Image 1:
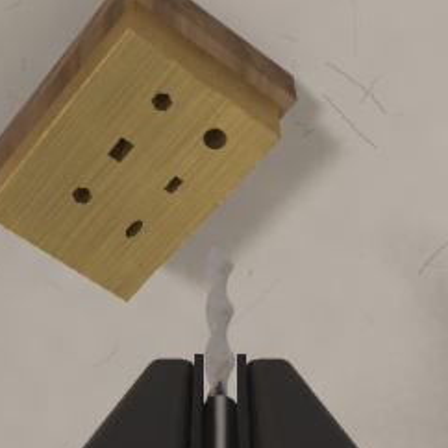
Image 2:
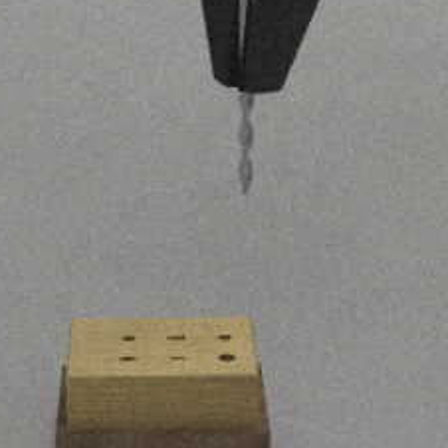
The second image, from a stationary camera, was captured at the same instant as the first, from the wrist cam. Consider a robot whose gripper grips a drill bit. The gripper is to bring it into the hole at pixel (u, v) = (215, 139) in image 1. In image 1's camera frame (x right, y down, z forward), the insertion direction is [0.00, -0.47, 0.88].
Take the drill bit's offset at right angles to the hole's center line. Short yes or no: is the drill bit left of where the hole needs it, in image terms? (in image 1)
No
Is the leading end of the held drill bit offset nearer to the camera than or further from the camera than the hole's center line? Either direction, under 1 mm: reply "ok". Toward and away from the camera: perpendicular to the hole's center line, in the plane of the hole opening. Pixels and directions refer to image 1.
nearer
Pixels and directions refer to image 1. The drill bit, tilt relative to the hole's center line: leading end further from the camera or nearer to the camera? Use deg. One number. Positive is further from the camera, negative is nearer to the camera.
0
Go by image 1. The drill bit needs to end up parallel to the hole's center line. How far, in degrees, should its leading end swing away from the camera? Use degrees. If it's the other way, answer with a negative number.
0
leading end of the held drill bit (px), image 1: (220, 255)
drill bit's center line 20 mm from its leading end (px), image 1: (220, 357)
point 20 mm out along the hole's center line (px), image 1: (214, 199)
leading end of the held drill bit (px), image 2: (245, 192)
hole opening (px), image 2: (226, 357)
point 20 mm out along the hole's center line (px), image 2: (227, 280)
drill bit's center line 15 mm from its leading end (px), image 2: (245, 131)
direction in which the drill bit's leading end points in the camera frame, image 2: [0.00, 0.95, 0.32]
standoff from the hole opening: 41.5 mm
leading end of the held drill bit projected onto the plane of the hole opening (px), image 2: (243, 353)
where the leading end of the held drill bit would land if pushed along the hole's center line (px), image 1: (220, 115)
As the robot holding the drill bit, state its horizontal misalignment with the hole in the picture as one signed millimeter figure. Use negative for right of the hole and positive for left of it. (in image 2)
-4.0 mm
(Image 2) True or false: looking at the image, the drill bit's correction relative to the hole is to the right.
False
